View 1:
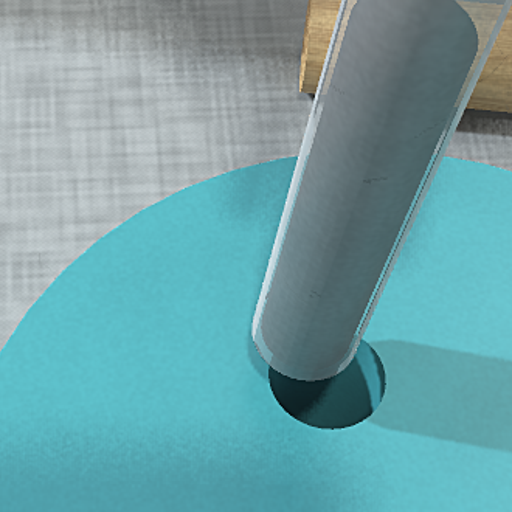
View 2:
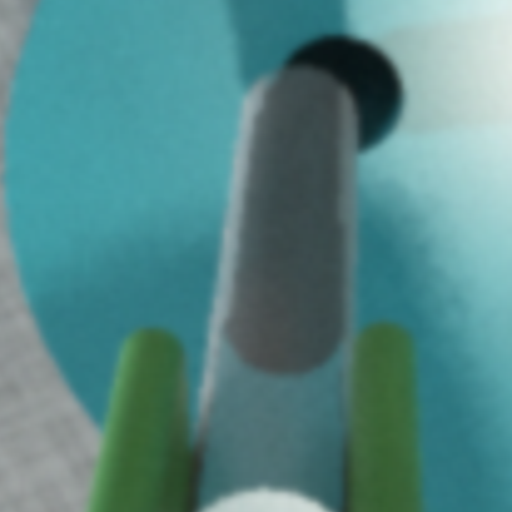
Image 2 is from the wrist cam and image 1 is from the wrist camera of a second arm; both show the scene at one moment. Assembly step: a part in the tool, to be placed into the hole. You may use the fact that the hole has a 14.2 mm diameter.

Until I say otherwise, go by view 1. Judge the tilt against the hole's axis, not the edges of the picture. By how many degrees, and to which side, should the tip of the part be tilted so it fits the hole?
4° to the right
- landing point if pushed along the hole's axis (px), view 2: (304, 95)
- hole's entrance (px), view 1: (327, 376)
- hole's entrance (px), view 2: (339, 96)
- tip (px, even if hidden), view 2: (299, 118)
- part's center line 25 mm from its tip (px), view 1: (349, 211)
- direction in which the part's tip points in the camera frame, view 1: [-0.10, 0.45, 0.88]
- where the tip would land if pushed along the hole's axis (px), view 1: (297, 366)
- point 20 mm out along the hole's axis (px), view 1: (352, 285)
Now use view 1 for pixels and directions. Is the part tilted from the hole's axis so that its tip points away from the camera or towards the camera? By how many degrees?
0°
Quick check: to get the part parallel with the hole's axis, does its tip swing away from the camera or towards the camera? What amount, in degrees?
0°
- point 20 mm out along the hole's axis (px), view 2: (325, 165)
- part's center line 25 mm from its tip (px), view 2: (292, 210)
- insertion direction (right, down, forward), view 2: [0.04, -0.44, 0.90]
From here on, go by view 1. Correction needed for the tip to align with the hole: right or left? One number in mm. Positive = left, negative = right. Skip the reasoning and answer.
-3.8
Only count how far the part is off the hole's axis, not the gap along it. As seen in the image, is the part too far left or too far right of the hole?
Too far left
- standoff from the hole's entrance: 6.9 mm
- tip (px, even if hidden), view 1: (303, 337)
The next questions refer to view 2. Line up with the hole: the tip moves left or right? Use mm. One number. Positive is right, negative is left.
3.8
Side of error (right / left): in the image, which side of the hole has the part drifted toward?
Left
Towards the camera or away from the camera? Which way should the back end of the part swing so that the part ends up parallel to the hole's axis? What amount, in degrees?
1° away
